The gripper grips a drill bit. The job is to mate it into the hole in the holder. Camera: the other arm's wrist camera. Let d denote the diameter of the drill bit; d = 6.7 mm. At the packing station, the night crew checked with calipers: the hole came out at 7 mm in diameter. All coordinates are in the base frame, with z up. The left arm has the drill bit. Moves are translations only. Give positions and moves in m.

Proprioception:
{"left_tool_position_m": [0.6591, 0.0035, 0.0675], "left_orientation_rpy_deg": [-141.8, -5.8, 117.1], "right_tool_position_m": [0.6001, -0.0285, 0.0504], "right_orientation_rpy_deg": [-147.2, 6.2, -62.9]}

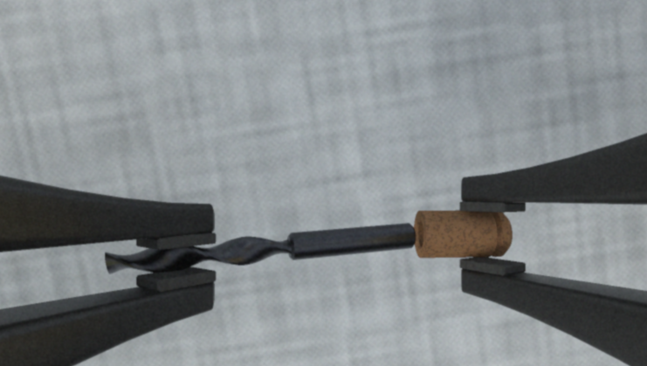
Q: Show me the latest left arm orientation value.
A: [-141.8, -5.8, 117.1]
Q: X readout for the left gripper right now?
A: 0.6591 m
